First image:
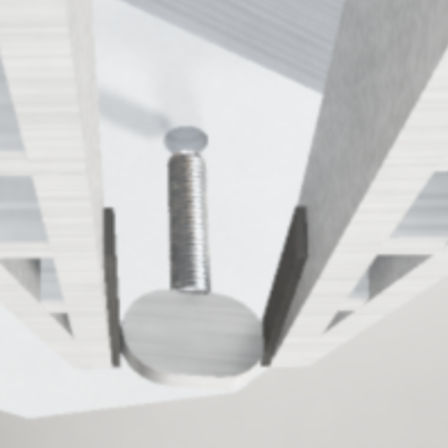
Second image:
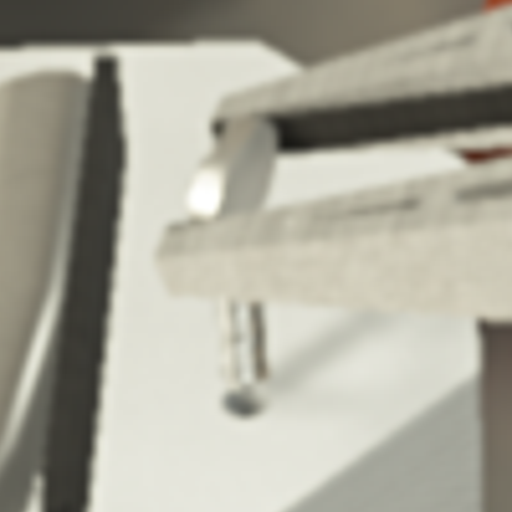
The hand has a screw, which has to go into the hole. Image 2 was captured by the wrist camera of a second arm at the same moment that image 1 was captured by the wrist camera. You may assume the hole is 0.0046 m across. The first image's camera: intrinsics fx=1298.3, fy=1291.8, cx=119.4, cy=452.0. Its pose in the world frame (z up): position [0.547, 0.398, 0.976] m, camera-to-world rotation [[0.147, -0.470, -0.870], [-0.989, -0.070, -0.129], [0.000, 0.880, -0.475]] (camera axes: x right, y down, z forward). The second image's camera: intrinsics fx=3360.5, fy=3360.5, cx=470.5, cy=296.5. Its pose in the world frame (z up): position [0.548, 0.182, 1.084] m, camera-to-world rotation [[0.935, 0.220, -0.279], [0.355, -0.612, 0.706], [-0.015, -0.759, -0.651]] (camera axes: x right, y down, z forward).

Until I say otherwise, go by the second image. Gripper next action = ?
It's lined up and straight, so guide it straight in.
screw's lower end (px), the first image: (186, 162)
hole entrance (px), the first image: (185, 141)
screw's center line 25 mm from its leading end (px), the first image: (193, 374)
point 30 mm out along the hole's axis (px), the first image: (193, 396)
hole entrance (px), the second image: (246, 400)
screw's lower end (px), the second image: (245, 377)
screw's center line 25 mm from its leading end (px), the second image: (229, 150)
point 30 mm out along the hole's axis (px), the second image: (224, 129)
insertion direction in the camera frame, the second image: [0.02, 0.76, 0.65]
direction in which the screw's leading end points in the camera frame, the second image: [0.01, 0.76, 0.65]
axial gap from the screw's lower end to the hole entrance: 2.8 mm
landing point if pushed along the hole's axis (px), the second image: (247, 401)
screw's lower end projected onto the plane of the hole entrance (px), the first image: (185, 140)
